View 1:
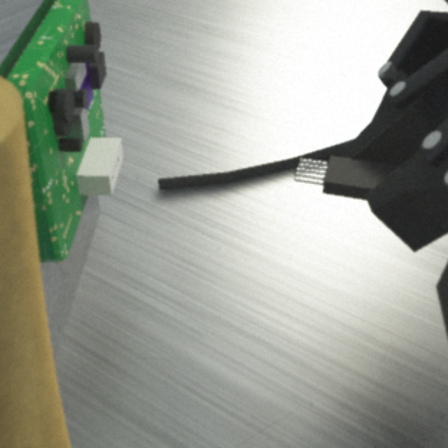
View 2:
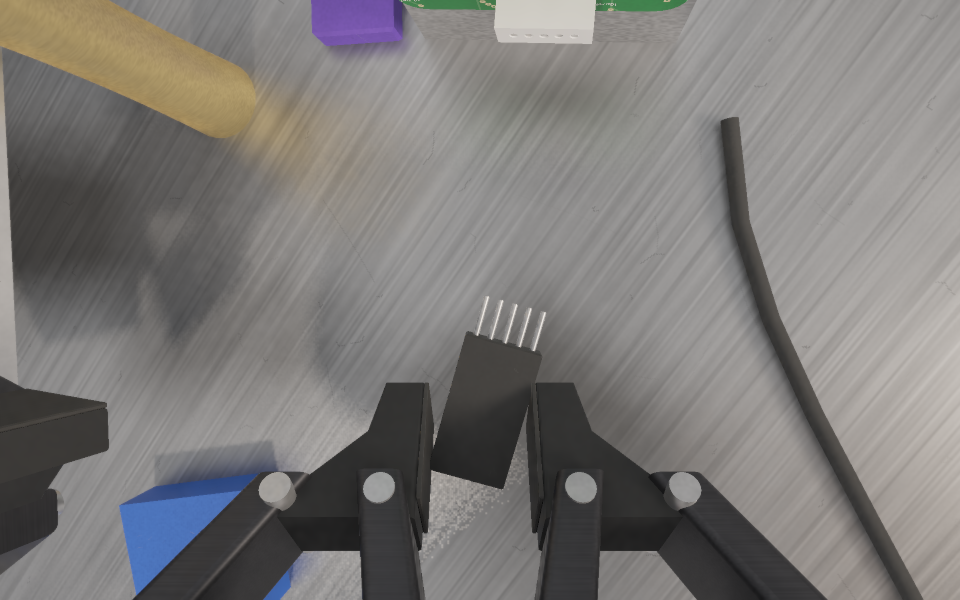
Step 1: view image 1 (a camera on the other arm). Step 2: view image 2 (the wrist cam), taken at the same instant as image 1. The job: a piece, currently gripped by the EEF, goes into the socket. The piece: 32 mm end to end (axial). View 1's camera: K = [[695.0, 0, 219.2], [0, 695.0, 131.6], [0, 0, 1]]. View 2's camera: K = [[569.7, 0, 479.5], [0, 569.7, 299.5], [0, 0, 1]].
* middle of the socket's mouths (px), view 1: [116, 166]
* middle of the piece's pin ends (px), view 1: [297, 169]
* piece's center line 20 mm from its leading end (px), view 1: [379, 182]
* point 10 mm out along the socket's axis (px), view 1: [155, 166]
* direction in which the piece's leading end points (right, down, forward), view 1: [-0.97, -0.14, 0.22]
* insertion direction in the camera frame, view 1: [-1.00, -0.02, 0.06]
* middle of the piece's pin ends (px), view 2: [515, 304]
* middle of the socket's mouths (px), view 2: [543, 36]
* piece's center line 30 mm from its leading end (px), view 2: [468, 465]
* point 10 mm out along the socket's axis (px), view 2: [539, 96]
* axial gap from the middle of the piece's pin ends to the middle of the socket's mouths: 45.3 mm
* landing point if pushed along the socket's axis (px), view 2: [536, 33]
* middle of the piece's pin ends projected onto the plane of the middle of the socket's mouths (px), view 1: [115, 166]
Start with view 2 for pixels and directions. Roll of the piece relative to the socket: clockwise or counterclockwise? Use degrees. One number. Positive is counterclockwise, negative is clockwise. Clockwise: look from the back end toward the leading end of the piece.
-9
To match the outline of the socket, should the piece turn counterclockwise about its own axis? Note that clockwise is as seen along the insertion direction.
yes
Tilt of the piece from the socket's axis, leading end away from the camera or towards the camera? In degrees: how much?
towards, 2 degrees
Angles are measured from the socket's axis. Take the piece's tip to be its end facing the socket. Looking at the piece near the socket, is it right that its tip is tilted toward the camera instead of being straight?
Yes
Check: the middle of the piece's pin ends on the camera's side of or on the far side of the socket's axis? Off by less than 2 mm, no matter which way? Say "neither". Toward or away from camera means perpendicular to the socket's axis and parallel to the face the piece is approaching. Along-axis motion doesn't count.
neither
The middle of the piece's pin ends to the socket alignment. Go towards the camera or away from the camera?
away
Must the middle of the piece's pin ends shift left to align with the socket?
no
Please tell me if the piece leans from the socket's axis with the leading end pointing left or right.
right
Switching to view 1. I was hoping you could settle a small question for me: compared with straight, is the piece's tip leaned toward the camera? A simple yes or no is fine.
No
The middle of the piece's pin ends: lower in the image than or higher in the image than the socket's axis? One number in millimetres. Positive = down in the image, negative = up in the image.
0.0
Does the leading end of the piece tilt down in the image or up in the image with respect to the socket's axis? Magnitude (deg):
up, 8 degrees
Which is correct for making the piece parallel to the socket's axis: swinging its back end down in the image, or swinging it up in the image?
up
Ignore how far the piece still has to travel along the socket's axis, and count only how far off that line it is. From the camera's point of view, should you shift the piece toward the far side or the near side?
The far side
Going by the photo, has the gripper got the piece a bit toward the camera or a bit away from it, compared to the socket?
A bit toward the camera, 1.4 mm.
